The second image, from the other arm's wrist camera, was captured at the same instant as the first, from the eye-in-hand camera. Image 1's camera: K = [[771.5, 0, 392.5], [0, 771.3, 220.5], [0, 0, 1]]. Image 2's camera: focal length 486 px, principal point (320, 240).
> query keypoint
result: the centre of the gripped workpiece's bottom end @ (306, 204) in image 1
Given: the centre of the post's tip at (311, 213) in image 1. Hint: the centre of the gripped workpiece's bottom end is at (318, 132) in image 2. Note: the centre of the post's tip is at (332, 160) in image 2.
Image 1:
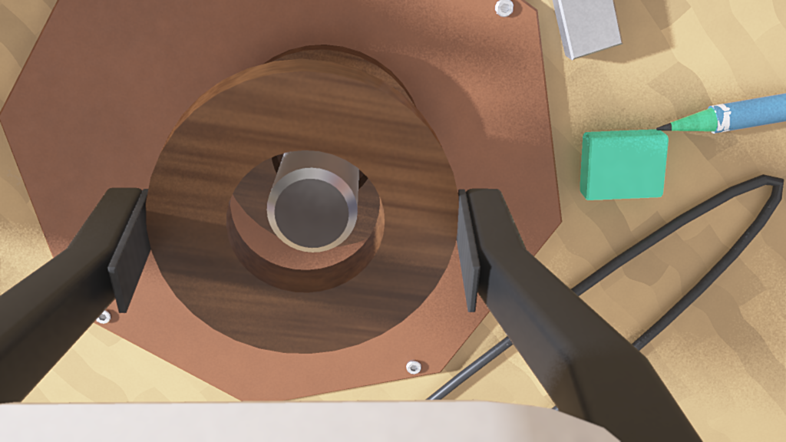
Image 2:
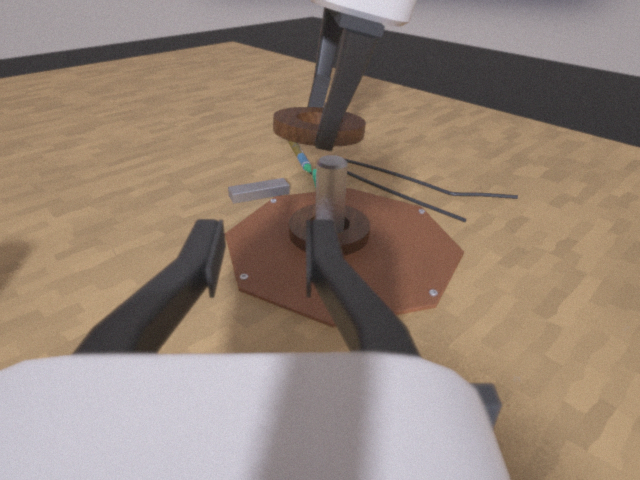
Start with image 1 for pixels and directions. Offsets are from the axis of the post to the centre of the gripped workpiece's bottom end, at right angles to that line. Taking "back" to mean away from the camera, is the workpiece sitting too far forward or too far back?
too far forward
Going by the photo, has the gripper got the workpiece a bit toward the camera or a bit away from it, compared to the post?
A bit toward the camera, 10 mm.
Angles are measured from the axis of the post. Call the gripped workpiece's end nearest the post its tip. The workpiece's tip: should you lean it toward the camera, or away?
away
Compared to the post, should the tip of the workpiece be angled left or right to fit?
Right.
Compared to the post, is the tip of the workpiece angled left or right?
Left.
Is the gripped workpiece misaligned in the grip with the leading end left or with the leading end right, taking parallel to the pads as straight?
Left
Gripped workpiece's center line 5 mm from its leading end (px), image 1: (306, 214)
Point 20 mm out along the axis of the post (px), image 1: (305, 247)
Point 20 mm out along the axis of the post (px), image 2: (333, 132)
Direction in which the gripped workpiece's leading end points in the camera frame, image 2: [-0.08, 0.88, 0.47]
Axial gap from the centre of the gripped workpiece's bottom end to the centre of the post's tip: 20 mm
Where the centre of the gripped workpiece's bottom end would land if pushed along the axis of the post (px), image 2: (318, 160)
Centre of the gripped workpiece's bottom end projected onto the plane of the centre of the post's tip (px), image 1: (312, 174)
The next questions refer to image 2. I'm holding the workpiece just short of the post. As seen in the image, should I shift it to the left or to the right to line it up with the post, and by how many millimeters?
To the right, 10 mm
